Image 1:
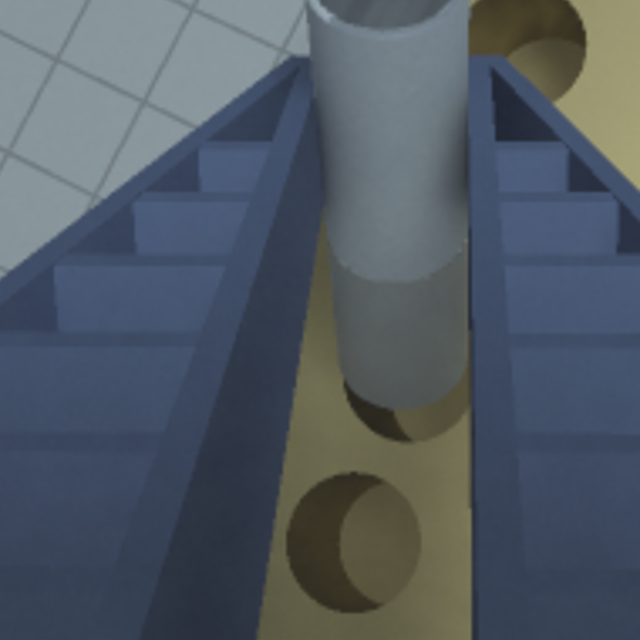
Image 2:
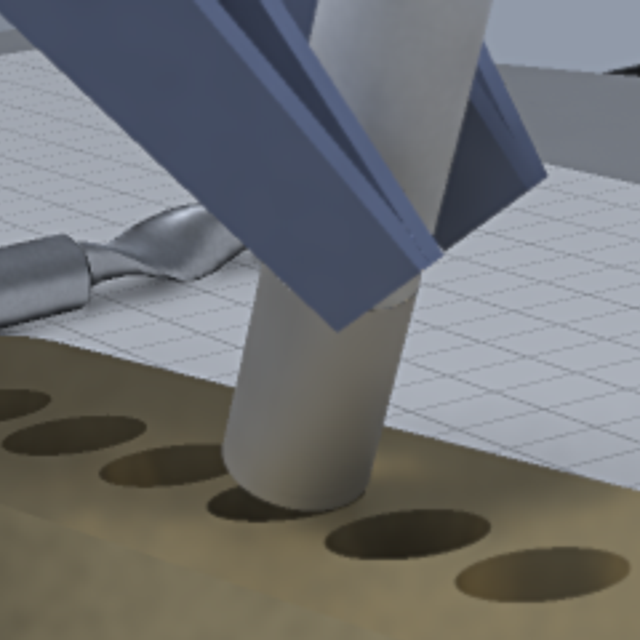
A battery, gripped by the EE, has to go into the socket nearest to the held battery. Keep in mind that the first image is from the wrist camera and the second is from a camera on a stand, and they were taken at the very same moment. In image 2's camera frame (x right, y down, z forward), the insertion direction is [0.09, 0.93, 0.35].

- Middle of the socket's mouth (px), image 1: (409, 373)
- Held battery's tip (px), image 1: (402, 356)
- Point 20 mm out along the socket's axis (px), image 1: (353, 348)
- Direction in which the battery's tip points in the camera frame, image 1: [0.02, 0.63, 0.78]
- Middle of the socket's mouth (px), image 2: (285, 498)
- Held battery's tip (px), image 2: (295, 465)
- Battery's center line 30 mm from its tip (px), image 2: (380, 106)
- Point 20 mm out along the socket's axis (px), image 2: (252, 217)
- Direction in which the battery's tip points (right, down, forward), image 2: [-0.23, 0.71, 0.67]
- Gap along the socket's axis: 2.5 mm
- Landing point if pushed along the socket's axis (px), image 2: (299, 499)
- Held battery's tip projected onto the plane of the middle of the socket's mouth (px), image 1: (409, 359)
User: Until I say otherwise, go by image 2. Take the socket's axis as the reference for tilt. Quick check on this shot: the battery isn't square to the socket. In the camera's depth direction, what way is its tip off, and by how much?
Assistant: Away from the camera, 25°
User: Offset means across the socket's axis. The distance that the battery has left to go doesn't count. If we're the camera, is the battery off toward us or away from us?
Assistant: toward us
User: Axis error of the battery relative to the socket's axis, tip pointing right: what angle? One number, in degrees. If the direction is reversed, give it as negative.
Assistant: -15
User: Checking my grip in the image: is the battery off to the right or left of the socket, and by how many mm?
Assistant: Right, 1.0 mm
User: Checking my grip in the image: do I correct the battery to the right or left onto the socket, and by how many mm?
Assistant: Left, 1.0 mm
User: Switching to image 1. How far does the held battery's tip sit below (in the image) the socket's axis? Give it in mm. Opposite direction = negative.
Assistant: -1.1
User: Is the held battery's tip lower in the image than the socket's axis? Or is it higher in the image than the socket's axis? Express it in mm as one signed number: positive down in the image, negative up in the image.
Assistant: -1.1
